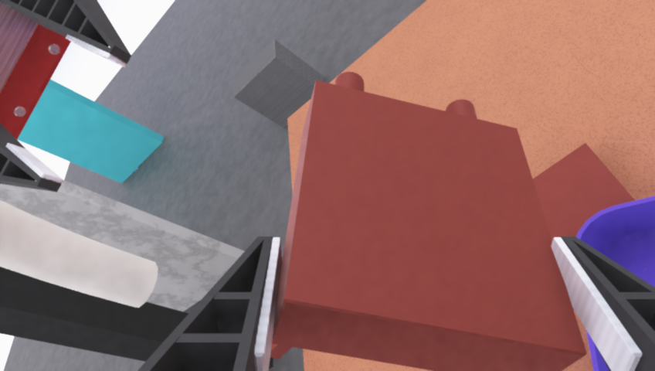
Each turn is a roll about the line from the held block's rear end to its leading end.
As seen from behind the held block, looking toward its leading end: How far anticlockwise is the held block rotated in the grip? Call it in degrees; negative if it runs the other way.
-13
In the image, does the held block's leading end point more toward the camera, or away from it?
Away
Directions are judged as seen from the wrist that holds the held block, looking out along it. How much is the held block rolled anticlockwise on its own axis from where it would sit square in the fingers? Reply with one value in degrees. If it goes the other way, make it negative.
-13
